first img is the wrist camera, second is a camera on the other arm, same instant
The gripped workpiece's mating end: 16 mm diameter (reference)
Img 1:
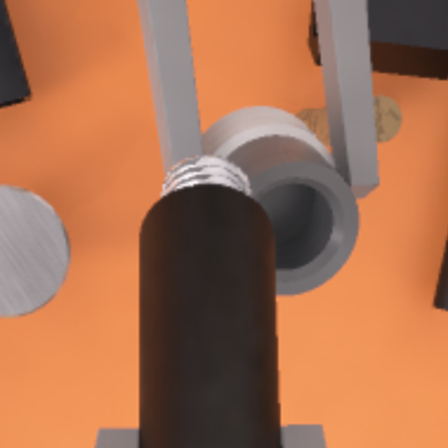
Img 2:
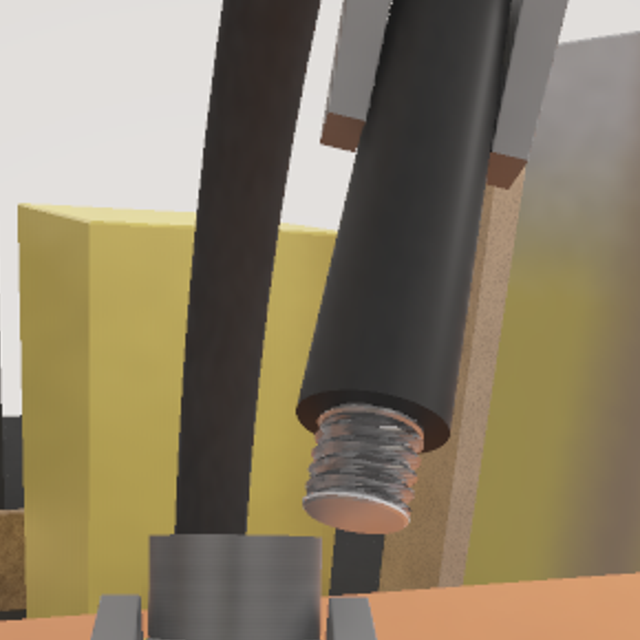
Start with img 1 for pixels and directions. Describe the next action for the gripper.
Tilt the gripped workpiece's back end 11° to the right and 14° toward the top of the picture, pivoting on its tip. Shift the gripped workpiece 16.7 mm to the right and 10.1 mm toward the bottom of the picture. Then push it straight in.
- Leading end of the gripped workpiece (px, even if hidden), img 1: [205, 191]
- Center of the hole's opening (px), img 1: [291, 231]
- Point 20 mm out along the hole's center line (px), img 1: [323, 275]
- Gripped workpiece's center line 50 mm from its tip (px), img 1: [209, 390]
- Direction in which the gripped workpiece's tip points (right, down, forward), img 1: [-0.03, -0.75, 0.67]
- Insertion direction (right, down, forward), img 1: [-0.23, -0.55, 0.80]
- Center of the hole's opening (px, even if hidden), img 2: [235, 537]
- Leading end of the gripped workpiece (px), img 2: [354, 517]
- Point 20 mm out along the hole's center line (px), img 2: [236, 403]
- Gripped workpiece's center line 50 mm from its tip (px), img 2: [413, 205]
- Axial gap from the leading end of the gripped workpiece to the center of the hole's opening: 2.8 mm
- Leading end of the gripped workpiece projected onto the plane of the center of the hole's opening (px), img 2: [354, 536]
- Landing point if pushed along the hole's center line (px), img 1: [202, 186]
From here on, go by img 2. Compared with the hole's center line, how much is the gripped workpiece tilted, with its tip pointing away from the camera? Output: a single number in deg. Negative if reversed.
-15
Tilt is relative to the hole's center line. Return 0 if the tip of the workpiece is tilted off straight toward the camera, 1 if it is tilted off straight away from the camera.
0
